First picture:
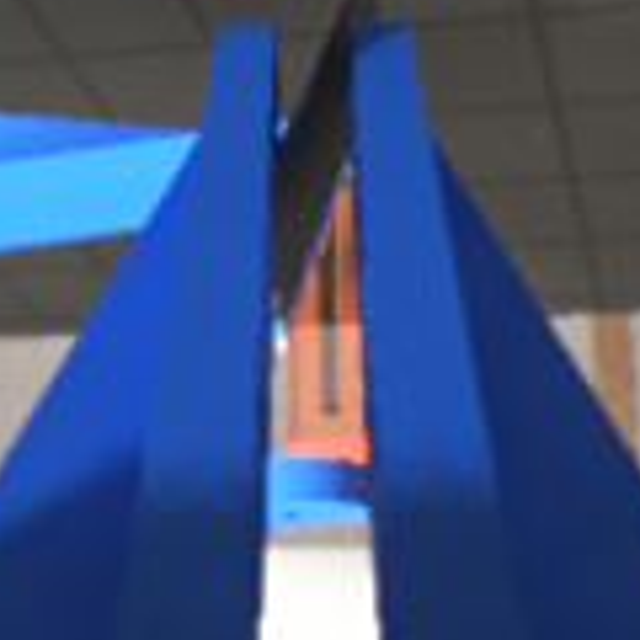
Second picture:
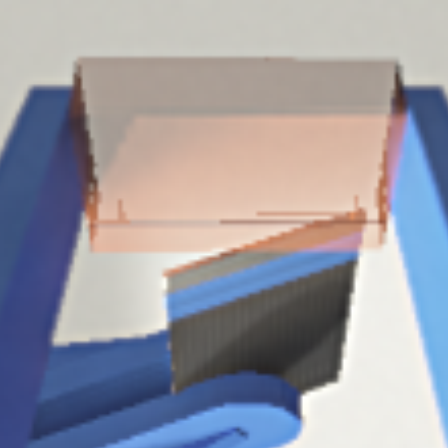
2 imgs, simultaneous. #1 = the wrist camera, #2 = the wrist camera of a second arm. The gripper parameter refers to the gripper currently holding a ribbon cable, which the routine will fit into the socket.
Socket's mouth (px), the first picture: (328, 274)
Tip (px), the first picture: (326, 231)
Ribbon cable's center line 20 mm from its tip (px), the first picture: (327, 155)
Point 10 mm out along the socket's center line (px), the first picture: (329, 242)
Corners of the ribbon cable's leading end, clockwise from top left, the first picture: (363, 122), (369, 124), (287, 349), (280, 346)
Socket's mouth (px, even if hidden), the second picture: (239, 222)
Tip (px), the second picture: (267, 240)
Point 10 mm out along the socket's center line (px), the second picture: (238, 270)
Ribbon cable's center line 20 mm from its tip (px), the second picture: (264, 326)
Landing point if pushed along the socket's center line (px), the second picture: (268, 223)
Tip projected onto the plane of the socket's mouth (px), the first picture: (326, 242)
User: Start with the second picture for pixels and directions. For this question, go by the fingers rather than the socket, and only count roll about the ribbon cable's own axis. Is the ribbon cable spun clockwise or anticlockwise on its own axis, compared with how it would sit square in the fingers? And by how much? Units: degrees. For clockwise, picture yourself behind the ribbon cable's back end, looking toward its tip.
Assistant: 20 deg clockwise
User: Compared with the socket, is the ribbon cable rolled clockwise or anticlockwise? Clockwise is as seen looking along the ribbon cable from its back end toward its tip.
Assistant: Clockwise
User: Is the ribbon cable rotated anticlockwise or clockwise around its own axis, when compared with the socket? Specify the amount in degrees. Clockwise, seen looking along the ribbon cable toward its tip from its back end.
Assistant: 20 deg clockwise
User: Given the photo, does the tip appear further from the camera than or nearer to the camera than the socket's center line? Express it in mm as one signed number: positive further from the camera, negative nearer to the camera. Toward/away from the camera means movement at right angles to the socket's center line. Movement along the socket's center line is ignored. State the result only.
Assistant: -0.1
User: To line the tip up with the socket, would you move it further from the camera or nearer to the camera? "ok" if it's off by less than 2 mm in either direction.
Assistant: ok
